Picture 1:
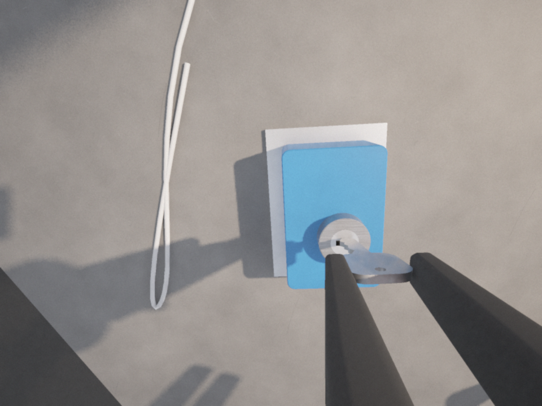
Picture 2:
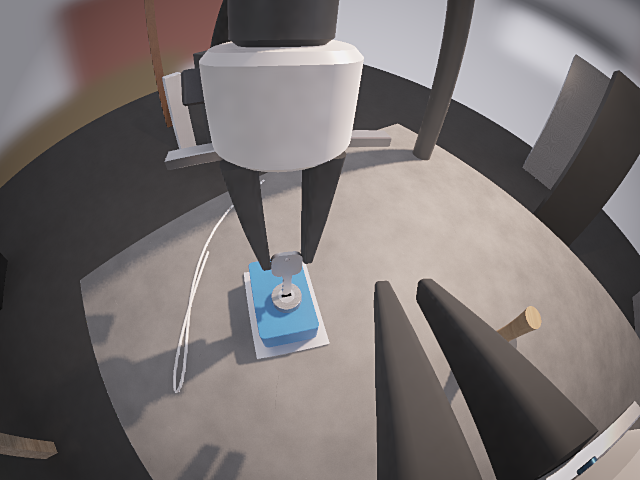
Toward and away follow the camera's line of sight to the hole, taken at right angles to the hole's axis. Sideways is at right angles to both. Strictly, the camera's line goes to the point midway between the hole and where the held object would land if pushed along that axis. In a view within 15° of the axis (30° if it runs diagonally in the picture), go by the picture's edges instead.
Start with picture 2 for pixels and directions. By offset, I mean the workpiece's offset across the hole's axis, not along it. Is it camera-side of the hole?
No.
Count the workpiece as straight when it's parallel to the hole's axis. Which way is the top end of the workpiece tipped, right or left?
It's tipped right.
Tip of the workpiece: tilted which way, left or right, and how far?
4° to the left
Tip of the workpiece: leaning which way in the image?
Left
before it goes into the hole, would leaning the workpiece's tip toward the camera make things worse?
yes
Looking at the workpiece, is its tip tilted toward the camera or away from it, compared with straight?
toward
